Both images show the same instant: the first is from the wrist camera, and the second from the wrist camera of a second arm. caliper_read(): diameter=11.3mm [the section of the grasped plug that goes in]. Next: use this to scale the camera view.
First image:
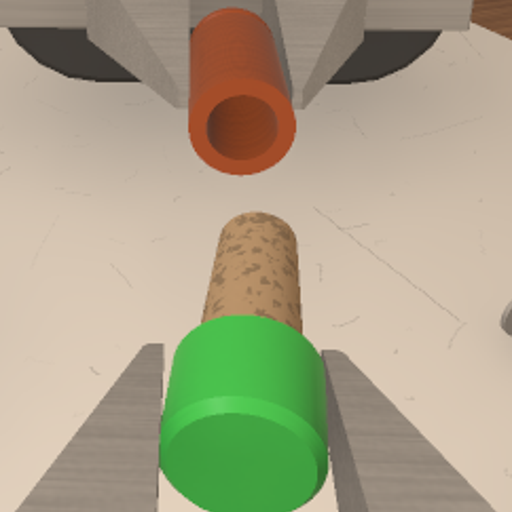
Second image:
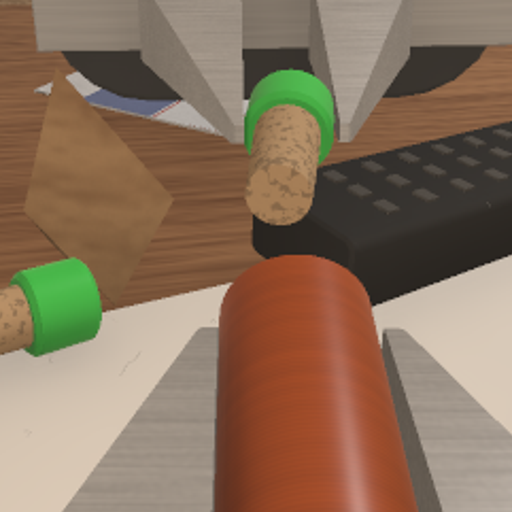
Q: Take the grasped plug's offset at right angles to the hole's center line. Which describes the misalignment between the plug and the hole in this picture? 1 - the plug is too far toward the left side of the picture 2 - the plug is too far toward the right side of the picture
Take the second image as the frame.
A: 1

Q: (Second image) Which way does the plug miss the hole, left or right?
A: left

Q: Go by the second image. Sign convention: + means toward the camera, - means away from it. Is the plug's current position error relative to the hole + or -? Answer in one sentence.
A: The error is -.

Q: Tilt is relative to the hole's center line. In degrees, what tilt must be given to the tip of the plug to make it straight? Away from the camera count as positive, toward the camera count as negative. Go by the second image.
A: +4°

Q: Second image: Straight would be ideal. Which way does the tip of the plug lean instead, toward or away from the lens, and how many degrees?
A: Toward the lens, 4°

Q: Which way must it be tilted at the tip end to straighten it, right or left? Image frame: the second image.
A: right
